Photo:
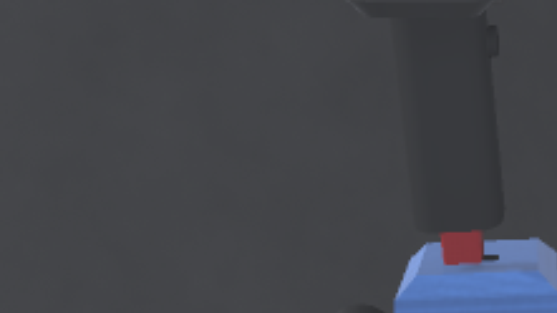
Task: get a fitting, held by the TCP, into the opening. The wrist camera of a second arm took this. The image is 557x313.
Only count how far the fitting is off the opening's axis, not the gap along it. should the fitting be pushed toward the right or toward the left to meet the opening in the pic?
toward the right
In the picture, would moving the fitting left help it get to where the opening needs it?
No
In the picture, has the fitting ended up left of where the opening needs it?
Yes
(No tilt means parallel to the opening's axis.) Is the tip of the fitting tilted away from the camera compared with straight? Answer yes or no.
yes
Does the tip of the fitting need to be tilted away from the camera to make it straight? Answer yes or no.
no
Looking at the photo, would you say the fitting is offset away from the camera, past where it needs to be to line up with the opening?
No
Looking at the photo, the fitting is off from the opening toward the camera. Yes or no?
Yes
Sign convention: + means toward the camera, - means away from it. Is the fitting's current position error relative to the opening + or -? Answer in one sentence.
The error is +.
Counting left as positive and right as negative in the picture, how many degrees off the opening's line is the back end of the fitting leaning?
3°
